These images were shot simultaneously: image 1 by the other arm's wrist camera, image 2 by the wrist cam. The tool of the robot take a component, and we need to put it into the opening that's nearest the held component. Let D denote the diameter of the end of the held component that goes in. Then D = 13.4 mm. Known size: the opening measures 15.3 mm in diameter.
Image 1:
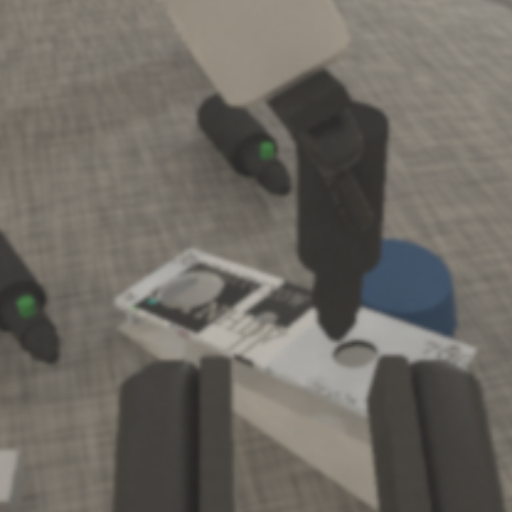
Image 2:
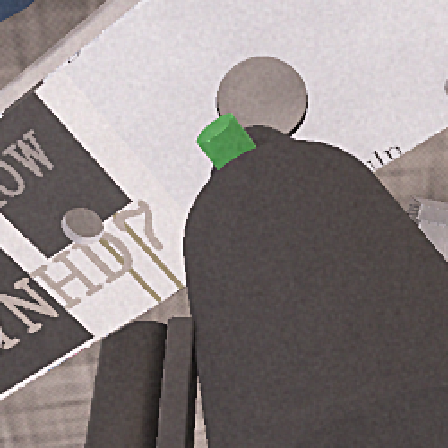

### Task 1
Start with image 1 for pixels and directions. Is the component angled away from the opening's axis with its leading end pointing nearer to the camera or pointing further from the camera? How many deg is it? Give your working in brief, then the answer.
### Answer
Leading end at [335, 335]
30 mm back along its center line: [338, 264]
If it were straight, that would be at [326, 258]
The difference has a component of 5.8 px nearer to the camera
At about 1.68 px/mm, that's 5.8 / 1.68 = 3.5 mm
Its back end leans asin(3.5 / 30) = 7° that way, so its leading end points further from the camera
Answer: Further, 7 degrees

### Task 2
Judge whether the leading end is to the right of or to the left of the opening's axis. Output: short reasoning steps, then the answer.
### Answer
Leading end at [335, 335], opening at [355, 353]
Gap along the axis ≈ 7.8 mm
Pushed straight in, it lands at [337, 354]
Its miss has a component of 17.2 px to the left
Scale that way ≈ 2.97 px/mm
Offset = 17.2 / 2.97 = 5.8 mm
Answer: Left

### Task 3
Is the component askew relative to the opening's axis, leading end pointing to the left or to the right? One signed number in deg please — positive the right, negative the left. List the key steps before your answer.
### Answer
Leading end at [335, 335]
30 mm back along its center line: [338, 264]
If it were straight, that would be at [326, 258]
The difference has a component of 11.3 px to the right
At about 3.22 px/mm, that's 11.3 / 3.22 = 3.5 mm
Its back end leans asin(3.5 / 30) = 7° that way, so its leading end points to the left
Answer: -7

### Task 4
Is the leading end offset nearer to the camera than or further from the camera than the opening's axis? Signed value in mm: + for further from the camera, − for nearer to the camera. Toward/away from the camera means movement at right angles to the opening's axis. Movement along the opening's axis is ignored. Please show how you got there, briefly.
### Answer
Image 1: leading end at [335, 335], opening at [355, 353]
Image 2: leading end at [250, 153], opening at [262, 103]
Let g be the gap along the axis, d the offset away from image 1's camera, and s the offset to the right in image 1
s ≈ -5.8 mm
In image 1 it looks 6.5 mm out along the axis: 0.79 g + 0.61 d + 0.01 s = 6.5
In image 2 it looks -2.2 mm across the axis (right is positive): -0.96 d + 0.29 s = -2.2
Solving: g = 7.9 mm, d = 0.5 mm
Answer: +0.5
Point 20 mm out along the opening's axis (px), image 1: [350, 304]
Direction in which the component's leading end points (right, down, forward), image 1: [0.07, 0.73, 0.68]
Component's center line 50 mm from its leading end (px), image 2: [318, 311]
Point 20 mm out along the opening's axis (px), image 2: [263, 151]
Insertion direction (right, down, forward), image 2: [-0.01, -0.58, 0.82]
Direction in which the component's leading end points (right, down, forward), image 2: [-0.15, -0.50, 0.85]
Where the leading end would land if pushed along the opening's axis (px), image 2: [250, 134]

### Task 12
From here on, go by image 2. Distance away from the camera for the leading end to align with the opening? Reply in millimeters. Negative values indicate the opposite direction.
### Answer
-5.5

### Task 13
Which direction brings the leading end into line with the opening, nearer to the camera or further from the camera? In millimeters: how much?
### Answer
Nearer, 5.5 mm
